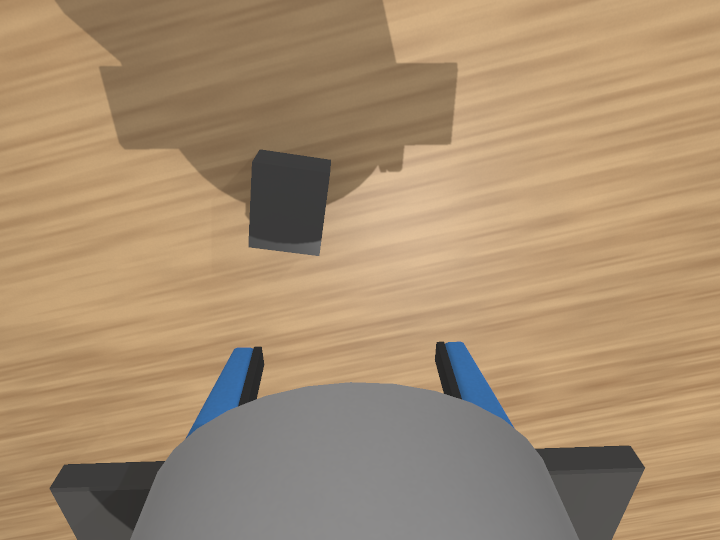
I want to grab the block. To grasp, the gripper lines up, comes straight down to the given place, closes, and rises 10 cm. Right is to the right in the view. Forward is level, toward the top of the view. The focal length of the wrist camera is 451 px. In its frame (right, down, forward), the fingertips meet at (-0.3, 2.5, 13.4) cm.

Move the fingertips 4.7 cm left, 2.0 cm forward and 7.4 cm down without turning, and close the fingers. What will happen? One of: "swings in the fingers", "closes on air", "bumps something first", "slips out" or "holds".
bumps something first
